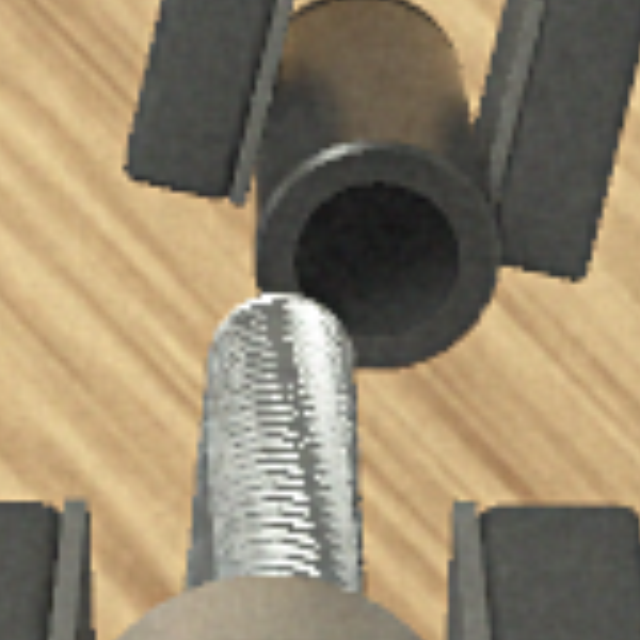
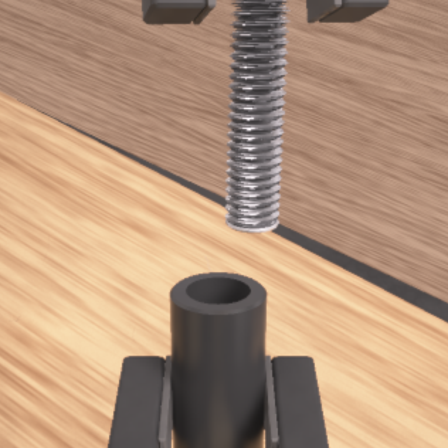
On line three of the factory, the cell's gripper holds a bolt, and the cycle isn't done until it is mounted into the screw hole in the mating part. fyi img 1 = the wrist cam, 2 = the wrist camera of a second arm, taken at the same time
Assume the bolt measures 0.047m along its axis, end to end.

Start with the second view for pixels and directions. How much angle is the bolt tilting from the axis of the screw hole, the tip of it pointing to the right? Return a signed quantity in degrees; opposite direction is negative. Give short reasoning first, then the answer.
Tip at [251, 224]
20 mm back along its center line: [257, 86]
If it were straight, that would be at [253, 85]
The difference has a component of 3.3 px to the right
At about 7.35 px/mm, that's 3.3 / 7.35 = 0.4 mm
Its rear end leans asin(0.4 / 20) = 1° that way, so its tip points to the left
So: -1

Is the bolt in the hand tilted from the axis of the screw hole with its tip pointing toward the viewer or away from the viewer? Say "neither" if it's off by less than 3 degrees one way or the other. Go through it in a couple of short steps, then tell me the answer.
Tip at [251, 224]
20 mm back along its center line: [257, 86]
If it were straight, that would be at [253, 85]
The difference has a component of 0.7 px toward the viewer
At about 0.99 px/mm, that's 0.7 / 0.99 = 0.7 mm
Its rear end leans asin(0.7 / 20) = 2° that way, so its tip points away from the viewer
So: neither

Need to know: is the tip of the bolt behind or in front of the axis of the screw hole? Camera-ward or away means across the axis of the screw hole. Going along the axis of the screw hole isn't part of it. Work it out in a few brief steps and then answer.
The second view: tip at [251, 224], screw hole at [218, 290]
The first view: tip at [280, 359], screw hole at [377, 260]
Let g be the gap along the axis, d the offset away from the second view's camera, and s the offset to the right in the second view
s ≈ 4.8 mm
In the second view it looks 9.6 mm out along the axis: 0.91 g + 0.42 d - 0.01 s = 9.6
In the first view it looks 4.7 mm out along the axis: 0.38 g + 0.86 d - 0.33 s = 4.7
Solving: g = 9.1 mm, d = 3.3 mm
So: behind

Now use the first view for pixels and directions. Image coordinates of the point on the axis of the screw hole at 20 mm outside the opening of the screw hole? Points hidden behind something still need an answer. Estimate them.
[392, 413]

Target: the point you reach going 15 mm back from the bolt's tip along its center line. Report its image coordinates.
[277, 476]

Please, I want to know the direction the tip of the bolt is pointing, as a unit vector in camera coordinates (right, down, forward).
[0.02, -0.24, 0.97]

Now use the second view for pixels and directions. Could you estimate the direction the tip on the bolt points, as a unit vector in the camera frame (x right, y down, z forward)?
[-0.02, 0.94, 0.34]

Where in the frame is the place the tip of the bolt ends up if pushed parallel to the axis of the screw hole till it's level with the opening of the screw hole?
[250, 281]

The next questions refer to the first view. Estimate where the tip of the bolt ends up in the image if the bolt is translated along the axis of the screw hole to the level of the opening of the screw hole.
[280, 293]

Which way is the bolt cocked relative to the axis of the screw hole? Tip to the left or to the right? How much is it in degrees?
1 degree right
